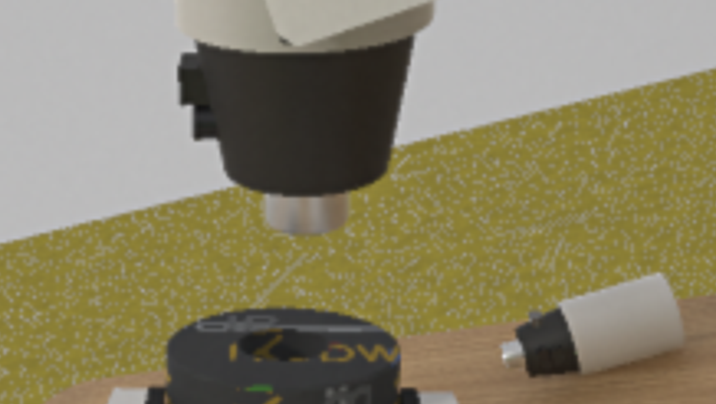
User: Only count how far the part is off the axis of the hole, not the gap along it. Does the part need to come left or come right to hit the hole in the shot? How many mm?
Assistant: Left, 2.5 mm
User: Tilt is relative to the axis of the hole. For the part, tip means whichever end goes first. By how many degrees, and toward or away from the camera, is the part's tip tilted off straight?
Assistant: 9 degrees, away from the camera.
